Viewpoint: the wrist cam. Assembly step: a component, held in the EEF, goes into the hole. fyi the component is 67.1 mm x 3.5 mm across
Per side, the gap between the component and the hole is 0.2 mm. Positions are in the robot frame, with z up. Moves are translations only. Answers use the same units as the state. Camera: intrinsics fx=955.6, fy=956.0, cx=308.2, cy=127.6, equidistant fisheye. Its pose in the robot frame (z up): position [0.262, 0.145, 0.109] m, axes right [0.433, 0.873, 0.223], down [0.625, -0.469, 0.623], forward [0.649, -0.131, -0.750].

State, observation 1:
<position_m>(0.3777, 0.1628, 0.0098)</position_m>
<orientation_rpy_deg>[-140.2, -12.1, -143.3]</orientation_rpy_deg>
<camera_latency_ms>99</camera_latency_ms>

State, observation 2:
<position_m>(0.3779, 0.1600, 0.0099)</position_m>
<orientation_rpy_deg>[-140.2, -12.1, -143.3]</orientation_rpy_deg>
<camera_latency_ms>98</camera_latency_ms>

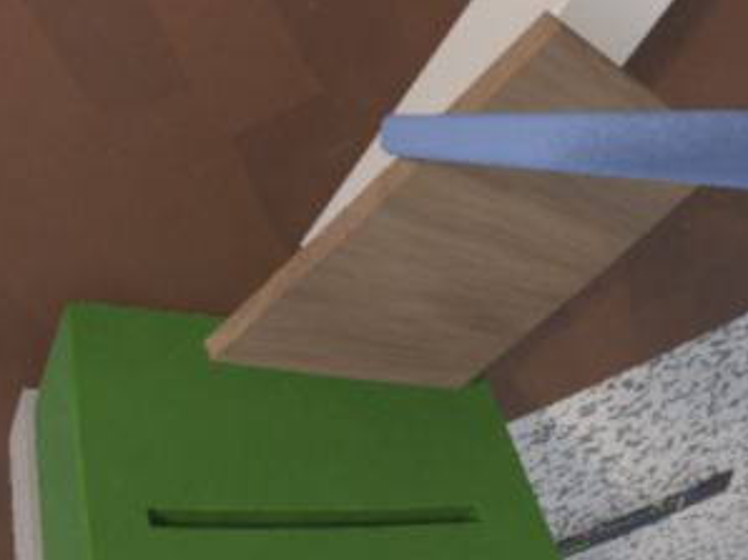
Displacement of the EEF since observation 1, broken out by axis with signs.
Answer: (0.0002, -0.0028, 0.0001)
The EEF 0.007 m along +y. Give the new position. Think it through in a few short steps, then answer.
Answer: Now at (0.3779, 0.1600, 0.0099)
Move by (0.0000, 0.0070, 0.0000)
x: 0.3779 + 0.0000 = 0.3779
y: 0.1600 + 0.0070 = 0.1670
z: 0.0099 + 0.0000 = 0.0099
Answer: (0.3779, 0.1670, 0.0099)
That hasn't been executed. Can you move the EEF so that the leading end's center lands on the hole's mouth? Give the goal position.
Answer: (0.3931, 0.1442, 0.0274)
